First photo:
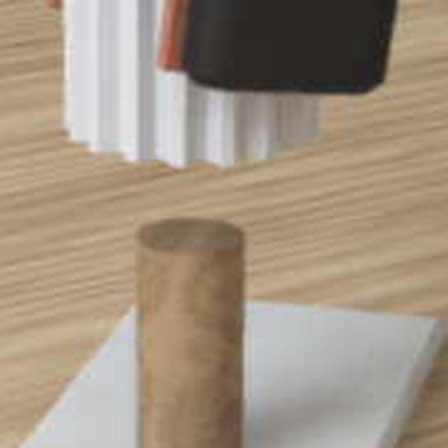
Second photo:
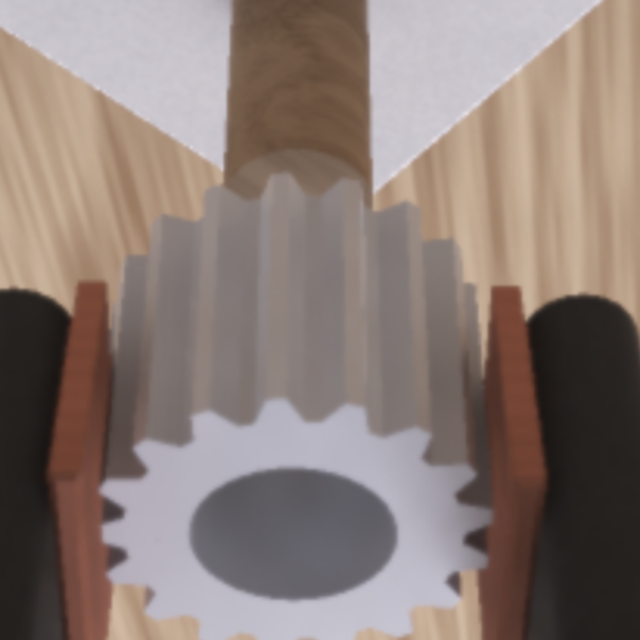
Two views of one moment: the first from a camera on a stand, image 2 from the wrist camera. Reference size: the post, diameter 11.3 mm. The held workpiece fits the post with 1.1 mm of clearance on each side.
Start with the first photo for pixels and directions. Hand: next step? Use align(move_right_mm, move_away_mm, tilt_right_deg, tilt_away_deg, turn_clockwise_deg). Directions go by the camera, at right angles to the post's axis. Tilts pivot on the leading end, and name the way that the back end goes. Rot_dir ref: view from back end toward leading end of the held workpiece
align(-0.3, -0.2, 0, 0, 0)
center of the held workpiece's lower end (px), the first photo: (193, 127)
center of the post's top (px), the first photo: (190, 235)
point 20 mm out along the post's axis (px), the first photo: (191, 44)
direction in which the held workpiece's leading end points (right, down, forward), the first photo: [0.00, 0.93, 0.37]
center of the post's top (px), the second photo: (297, 207)
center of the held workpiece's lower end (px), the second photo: (295, 311)
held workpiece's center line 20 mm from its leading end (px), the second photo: (293, 530)
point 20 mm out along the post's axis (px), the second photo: (295, 404)
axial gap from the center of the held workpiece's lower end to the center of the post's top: 11.3 mm
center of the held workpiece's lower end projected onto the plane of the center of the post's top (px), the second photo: (297, 204)
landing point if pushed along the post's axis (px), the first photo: (193, 234)
